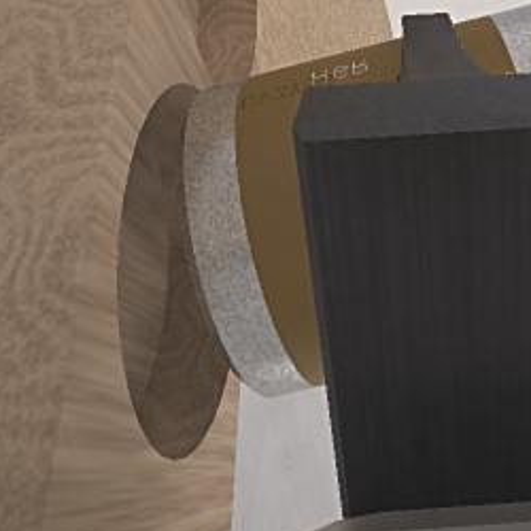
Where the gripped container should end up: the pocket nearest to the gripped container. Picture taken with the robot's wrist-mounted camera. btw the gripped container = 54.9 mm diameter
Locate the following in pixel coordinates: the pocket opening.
(194, 260)

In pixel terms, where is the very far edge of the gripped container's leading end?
(276, 236)

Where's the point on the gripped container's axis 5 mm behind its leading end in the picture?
(266, 231)

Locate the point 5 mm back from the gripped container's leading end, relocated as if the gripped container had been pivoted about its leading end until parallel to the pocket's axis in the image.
(267, 236)

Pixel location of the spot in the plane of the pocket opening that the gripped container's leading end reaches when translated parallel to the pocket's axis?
(203, 240)

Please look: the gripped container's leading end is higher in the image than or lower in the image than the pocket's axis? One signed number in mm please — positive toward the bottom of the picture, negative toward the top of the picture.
-3.3

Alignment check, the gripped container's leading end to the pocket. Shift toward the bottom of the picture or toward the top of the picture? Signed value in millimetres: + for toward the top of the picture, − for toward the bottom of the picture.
-3.3

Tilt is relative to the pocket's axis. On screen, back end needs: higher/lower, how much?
Lower, 10.6°

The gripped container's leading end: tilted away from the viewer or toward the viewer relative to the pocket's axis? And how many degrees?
3.4 deg away

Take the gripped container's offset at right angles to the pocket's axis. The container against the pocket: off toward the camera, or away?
away

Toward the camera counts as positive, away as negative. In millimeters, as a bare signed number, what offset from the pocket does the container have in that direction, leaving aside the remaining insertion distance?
-5.1
